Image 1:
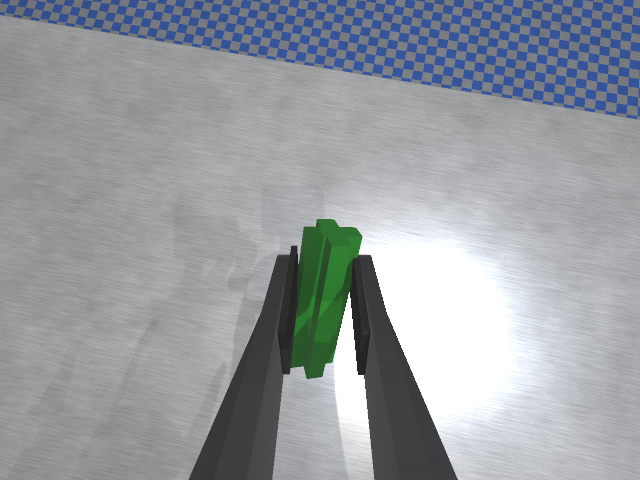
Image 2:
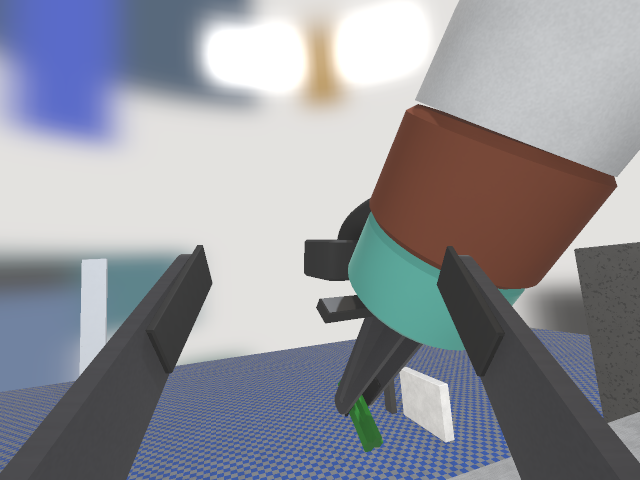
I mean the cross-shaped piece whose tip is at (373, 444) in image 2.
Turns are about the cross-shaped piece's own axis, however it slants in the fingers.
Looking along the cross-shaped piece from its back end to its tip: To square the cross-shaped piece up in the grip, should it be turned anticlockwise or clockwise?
clockwise

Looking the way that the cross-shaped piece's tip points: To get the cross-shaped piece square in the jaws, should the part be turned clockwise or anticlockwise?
clockwise

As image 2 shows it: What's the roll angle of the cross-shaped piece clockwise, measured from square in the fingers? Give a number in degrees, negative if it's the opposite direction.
+16

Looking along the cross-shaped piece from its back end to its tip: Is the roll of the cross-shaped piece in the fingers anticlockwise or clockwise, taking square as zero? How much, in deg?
16° anticlockwise
